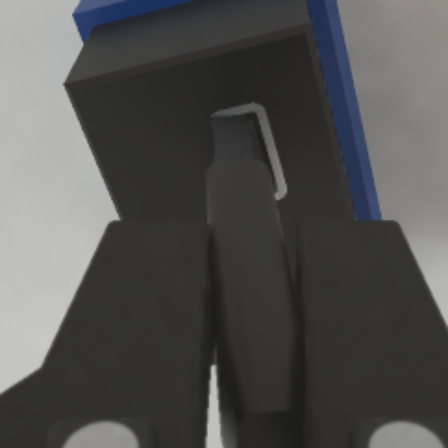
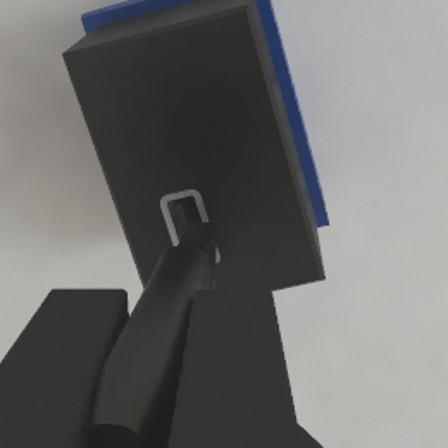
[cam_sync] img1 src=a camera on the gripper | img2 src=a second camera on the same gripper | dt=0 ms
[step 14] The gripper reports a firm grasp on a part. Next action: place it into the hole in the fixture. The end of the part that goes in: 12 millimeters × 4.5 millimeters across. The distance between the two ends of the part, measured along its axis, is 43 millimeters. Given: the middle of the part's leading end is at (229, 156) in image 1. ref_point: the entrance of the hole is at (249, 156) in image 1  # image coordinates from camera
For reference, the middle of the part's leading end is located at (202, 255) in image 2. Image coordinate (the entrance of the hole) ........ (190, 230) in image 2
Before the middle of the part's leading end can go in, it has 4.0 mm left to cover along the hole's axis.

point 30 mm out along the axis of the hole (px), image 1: (248, 304)
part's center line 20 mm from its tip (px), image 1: (243, 262)
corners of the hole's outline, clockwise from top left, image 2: (165, 201), (193, 194), (214, 259), (186, 265)
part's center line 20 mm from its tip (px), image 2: (173, 329)
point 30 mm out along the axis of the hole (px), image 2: (162, 359)
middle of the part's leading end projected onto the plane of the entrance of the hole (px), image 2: (205, 242)
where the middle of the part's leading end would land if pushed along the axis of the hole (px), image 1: (230, 141)
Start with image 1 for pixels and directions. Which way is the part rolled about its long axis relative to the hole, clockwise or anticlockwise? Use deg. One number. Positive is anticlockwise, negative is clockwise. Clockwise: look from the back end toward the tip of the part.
-14.6
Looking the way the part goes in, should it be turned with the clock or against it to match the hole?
Against it
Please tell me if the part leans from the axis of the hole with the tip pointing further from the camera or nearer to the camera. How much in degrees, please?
4.6° nearer
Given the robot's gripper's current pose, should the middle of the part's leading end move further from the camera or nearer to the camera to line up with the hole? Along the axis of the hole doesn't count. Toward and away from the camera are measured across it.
further
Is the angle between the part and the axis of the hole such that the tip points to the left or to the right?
left
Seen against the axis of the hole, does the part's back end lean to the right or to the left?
right
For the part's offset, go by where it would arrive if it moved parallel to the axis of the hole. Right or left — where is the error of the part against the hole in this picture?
Left
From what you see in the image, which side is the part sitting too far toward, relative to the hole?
The left
